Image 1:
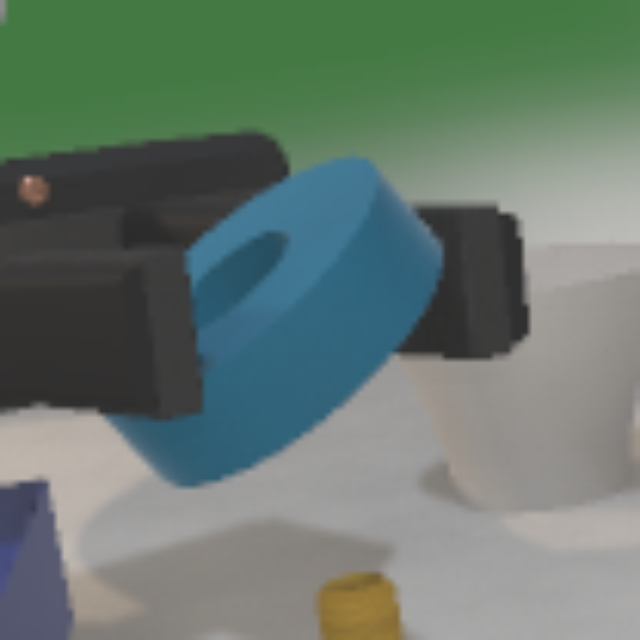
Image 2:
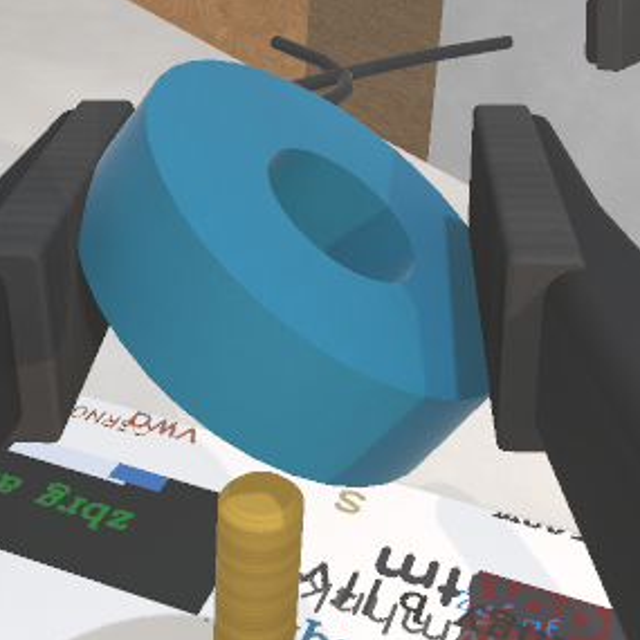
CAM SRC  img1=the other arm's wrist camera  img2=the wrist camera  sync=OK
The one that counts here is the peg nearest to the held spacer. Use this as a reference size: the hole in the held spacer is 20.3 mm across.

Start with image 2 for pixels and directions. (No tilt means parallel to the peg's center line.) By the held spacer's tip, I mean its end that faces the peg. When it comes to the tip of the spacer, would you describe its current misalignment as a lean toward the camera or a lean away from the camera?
Away

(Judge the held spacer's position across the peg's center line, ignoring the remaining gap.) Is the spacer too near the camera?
Yes

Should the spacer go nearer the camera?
No

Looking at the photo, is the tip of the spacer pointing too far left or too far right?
It's pointing too far left.

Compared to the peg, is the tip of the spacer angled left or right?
Left.

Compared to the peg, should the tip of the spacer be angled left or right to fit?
Right.
